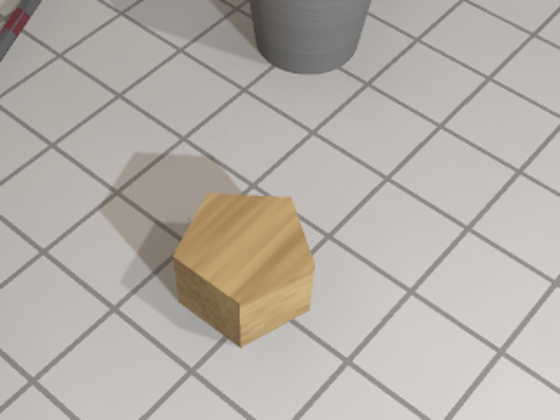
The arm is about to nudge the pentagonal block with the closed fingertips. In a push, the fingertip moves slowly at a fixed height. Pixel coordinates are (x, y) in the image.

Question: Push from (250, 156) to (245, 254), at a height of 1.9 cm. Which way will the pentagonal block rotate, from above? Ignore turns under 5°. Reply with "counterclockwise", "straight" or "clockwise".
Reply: straight
